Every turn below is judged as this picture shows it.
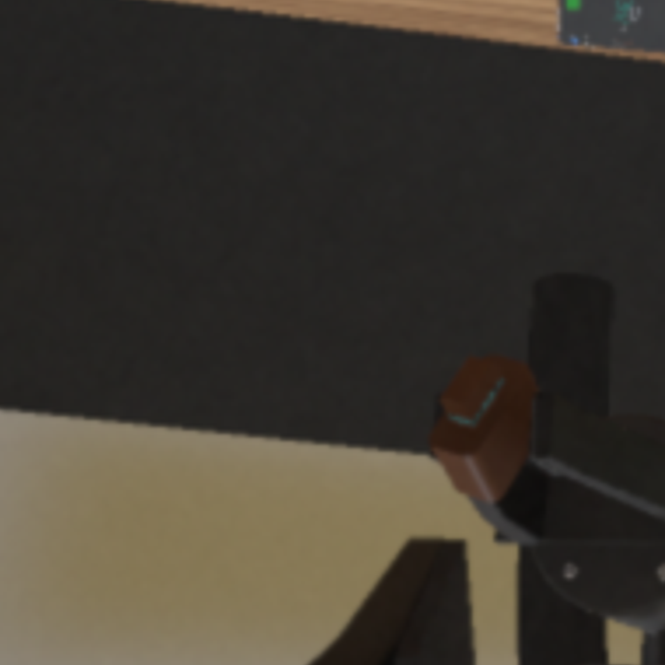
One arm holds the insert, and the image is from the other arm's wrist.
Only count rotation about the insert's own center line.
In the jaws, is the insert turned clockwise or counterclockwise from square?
clockwise
